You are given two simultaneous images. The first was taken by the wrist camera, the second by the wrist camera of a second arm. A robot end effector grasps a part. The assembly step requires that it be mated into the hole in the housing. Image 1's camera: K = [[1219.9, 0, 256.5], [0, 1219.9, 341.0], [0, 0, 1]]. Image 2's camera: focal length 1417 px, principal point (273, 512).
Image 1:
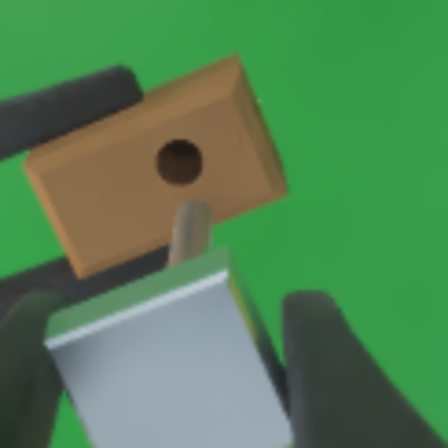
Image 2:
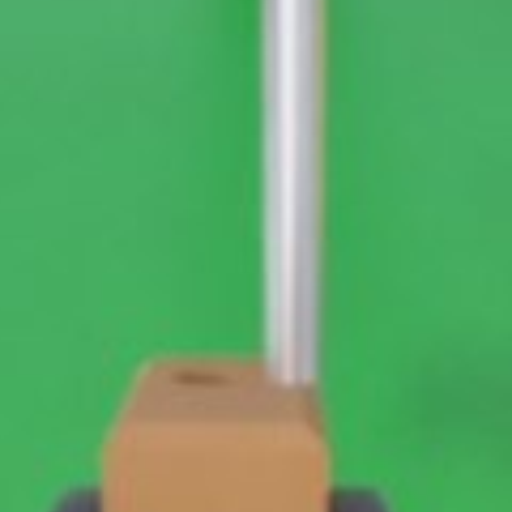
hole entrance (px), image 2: (208, 377)
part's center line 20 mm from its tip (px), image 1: (188, 276)
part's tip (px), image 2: (293, 377)
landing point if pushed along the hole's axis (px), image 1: (194, 217)
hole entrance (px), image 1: (179, 163)
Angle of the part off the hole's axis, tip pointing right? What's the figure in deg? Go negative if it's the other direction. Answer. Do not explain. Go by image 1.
1
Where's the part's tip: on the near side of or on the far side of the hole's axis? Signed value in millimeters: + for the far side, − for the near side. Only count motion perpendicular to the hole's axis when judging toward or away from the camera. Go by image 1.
6.3
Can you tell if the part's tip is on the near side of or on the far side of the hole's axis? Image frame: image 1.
far side
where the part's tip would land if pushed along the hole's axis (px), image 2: (293, 380)
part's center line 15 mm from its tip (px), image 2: (292, 179)
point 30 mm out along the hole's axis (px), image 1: (168, 245)
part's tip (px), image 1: (194, 218)
